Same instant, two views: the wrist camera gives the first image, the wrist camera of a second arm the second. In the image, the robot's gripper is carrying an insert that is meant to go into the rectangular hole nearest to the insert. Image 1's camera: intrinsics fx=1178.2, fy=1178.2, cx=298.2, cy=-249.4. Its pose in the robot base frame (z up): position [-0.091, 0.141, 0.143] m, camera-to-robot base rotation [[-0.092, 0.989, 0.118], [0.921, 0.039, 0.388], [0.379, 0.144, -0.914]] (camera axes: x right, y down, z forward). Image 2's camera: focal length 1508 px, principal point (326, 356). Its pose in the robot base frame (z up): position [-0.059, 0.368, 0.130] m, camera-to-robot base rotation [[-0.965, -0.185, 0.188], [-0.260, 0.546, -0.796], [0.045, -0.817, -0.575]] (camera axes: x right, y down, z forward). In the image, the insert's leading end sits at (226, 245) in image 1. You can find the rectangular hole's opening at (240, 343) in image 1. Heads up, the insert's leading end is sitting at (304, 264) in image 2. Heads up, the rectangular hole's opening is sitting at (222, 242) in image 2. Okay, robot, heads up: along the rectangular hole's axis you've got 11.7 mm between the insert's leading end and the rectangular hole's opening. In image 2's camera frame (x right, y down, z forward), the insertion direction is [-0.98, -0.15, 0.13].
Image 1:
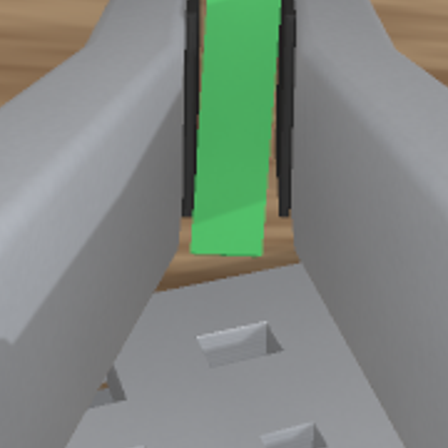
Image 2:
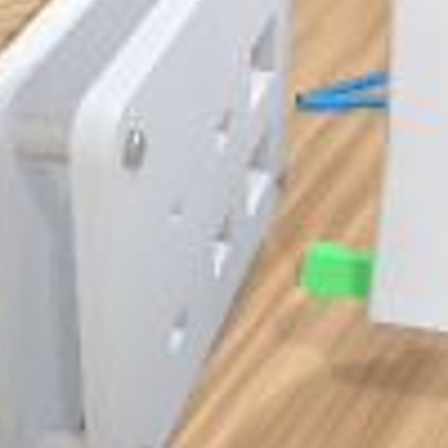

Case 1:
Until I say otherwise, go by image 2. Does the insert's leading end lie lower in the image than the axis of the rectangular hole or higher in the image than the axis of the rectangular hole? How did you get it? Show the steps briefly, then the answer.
Leading end at (304, 264), rectangular hole at (222, 242)
Gap along the axis ≈ 11.7 mm
Pushed straight in, it lands at (225, 252)
Its miss has a component of 10.1 px toward the bottom of the picture
Scale that way ≈ 7.02 px/mm
Offset = 10.1 / 7.02 = 1.4 mm
Answer: Lower

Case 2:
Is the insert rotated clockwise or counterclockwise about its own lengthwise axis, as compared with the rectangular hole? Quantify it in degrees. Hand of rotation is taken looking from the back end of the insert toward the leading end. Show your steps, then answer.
Across its leading end, its midline runs from (303, 278) to (306, 249)
Matched to the rectangular hole, that would run from (304, 277) to (305, 251)
So it's rolled about 19° clockwise
Answer: Clockwise, 19°
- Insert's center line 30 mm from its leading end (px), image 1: (242, 11)
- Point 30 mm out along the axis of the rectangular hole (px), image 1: (245, 111)
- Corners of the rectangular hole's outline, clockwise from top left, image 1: (196, 337), (266, 321), (283, 350), (211, 367)
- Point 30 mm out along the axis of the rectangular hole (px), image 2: (432, 272)
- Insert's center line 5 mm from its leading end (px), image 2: (339, 269)
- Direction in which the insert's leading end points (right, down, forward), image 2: [-0.97, -0.16, 0.18]
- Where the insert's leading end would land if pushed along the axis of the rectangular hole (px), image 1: (224, 333)
